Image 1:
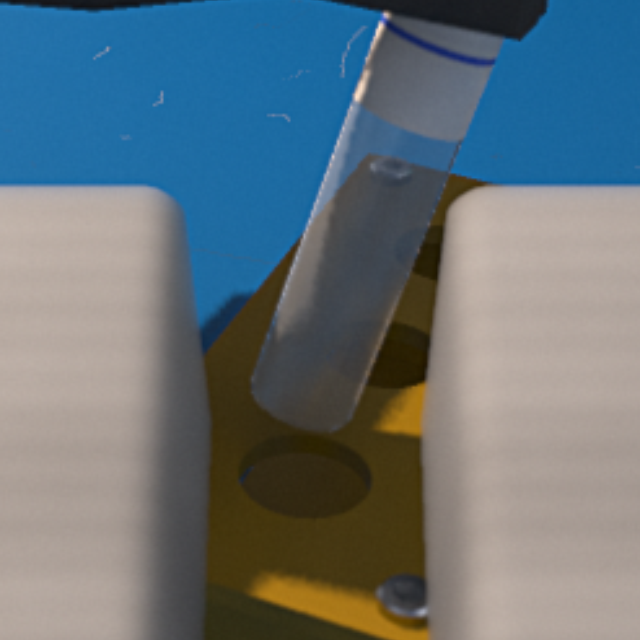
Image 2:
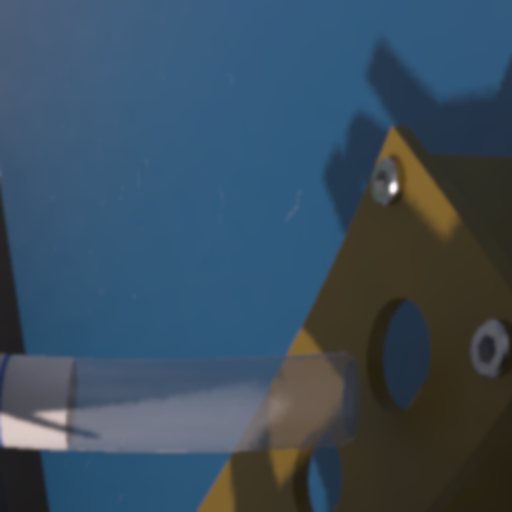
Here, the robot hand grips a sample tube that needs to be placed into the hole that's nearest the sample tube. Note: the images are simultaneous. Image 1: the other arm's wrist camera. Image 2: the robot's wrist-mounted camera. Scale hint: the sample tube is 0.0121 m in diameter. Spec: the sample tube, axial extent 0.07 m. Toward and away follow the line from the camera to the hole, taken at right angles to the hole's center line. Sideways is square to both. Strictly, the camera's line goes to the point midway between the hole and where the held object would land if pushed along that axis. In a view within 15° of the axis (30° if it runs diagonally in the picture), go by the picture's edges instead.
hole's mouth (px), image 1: [305, 475]
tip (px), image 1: [298, 405]
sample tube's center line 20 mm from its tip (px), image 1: [359, 246]
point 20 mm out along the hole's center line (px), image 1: [318, 326]
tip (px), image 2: [351, 398]
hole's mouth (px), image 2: [396, 355]
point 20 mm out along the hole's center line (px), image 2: [255, 359]
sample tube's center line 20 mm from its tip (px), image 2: [192, 405]
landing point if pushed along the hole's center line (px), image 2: [389, 395]
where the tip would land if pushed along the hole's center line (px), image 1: [295, 445]

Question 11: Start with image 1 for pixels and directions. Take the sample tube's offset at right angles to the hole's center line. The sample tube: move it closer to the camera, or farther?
Closer

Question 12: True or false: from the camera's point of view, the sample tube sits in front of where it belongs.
False

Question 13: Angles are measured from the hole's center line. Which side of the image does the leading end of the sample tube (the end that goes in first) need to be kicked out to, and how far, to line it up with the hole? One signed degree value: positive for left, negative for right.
-15°

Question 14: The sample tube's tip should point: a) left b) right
b

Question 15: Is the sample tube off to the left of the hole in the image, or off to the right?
It's off to the left.

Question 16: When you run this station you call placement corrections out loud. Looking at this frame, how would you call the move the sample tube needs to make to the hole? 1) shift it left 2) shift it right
2

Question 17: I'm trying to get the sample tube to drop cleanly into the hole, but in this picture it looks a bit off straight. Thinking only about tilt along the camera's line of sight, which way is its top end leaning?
Away from the camera

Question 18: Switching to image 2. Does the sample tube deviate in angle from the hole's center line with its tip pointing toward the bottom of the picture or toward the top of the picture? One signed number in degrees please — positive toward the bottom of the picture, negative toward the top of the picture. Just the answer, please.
-2

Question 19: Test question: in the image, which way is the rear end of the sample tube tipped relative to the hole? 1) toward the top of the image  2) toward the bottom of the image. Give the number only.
2
